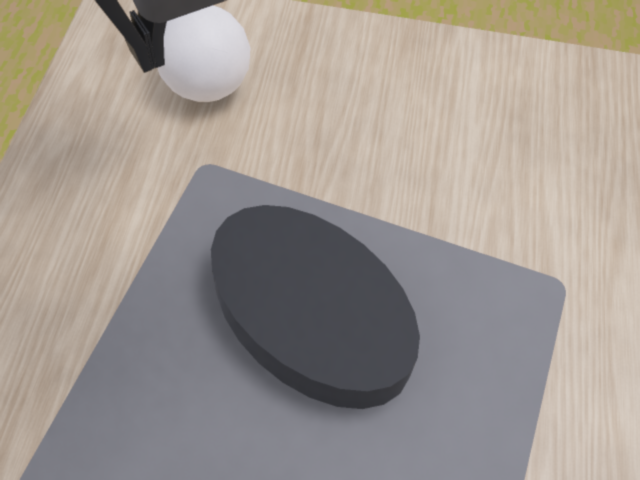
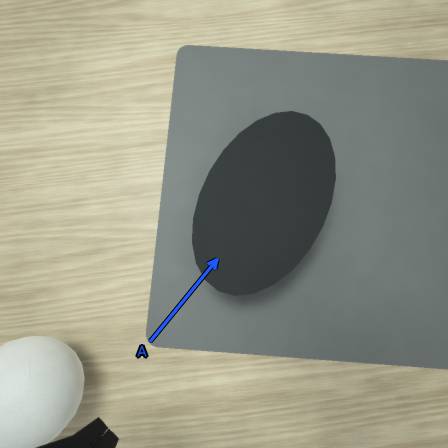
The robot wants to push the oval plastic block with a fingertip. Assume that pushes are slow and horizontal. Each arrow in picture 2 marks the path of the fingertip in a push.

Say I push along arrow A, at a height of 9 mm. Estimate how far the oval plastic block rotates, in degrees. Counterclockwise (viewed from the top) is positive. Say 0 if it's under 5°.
0
